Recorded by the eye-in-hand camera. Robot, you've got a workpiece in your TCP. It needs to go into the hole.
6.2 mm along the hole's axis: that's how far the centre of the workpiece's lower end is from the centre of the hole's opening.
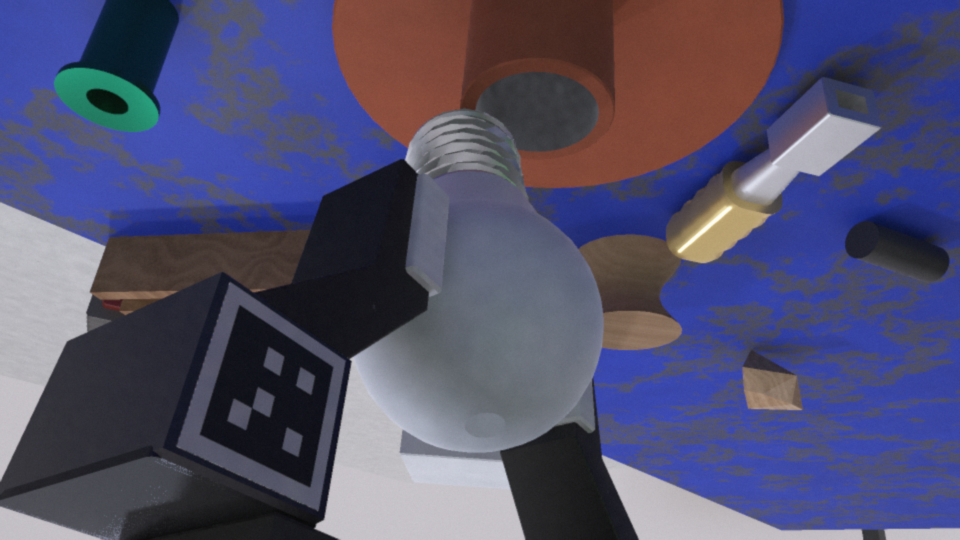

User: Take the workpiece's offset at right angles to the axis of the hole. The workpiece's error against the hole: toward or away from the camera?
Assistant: Away
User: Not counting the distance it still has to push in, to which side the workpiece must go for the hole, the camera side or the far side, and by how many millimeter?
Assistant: To the camera side, 9.1 mm.
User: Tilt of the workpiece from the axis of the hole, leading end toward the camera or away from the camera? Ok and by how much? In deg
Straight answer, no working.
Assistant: Away, 23°
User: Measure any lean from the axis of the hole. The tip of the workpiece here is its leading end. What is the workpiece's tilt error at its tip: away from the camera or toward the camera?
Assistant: The tip is off by 23° away from the camera.
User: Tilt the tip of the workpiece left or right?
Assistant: Right
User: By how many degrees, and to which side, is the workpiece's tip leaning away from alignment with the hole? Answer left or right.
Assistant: 7 degrees, left
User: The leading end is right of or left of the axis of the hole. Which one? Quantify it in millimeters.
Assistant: Left, 15.9 mm
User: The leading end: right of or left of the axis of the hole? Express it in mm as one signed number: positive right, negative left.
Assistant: -15.9
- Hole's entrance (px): [536, 114]
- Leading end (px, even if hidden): [462, 157]
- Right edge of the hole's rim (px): [597, 119]
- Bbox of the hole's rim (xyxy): [476, 71, 598, 151]
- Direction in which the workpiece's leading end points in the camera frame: [-0.06, -0.65, 0.76]
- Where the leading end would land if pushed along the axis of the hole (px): [464, 135]
